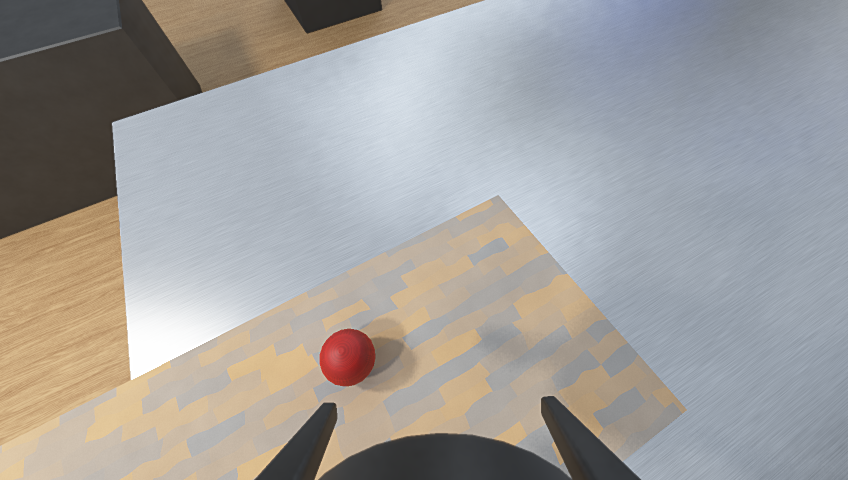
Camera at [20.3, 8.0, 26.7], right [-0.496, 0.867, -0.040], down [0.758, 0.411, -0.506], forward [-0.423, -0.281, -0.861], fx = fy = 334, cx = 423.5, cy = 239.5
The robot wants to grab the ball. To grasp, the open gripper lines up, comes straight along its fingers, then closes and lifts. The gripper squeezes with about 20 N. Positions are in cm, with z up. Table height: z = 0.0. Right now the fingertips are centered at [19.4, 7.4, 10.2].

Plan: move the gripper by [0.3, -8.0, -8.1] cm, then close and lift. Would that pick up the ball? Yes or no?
Yes

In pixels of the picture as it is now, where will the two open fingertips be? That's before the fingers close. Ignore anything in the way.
[276, 360] and [401, 356]

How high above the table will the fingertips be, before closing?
2.2 cm

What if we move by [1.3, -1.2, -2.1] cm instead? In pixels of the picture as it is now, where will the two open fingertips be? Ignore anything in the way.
[313, 425] and [496, 420]

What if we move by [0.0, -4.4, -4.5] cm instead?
[298, 374] and [448, 370]

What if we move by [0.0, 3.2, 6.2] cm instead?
[373, 465] and [730, 457]

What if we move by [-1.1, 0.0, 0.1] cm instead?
[350, 388] and [549, 382]
